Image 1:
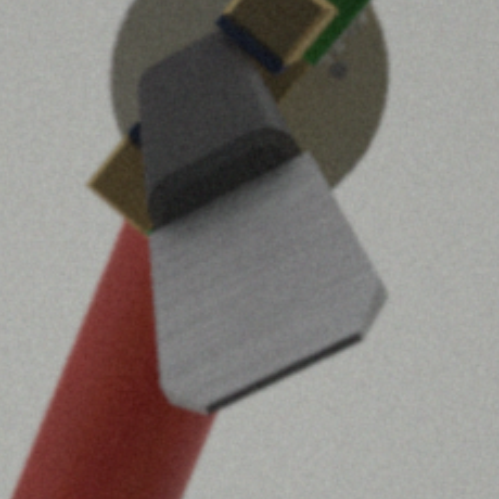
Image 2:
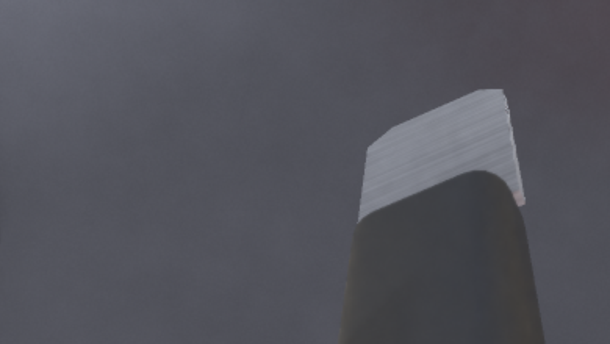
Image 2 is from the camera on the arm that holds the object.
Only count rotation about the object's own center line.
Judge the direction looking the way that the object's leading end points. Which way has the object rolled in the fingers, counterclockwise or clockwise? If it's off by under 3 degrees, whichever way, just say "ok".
Counterclockwise
